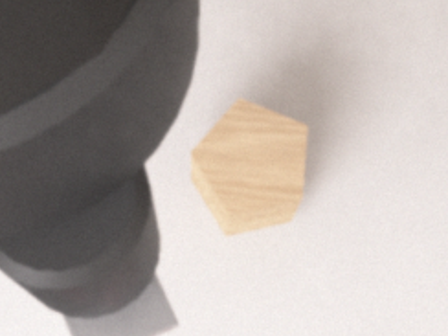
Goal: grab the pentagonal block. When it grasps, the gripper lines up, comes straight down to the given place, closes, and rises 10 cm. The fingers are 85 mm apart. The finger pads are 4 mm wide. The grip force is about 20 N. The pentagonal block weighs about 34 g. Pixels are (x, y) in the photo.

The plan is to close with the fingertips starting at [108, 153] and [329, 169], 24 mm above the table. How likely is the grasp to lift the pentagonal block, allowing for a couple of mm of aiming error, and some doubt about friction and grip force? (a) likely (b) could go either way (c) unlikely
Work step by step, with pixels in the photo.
Way in: clear.
The fingers overlap it by 20 mm from their tips.
Width at the pads: 40 mm
Once gripped, the pads press on it about 20° from head-on.
Weight: about 34 g
Center of mass: [250, 172], 4 mm horizontally from the middle of where it's gripped
The pads can hold that.
Answer: a
